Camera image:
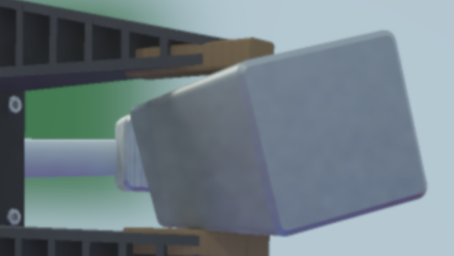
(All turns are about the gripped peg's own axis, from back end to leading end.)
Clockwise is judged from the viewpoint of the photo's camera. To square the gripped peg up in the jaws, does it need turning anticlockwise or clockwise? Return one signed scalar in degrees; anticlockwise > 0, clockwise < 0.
-16
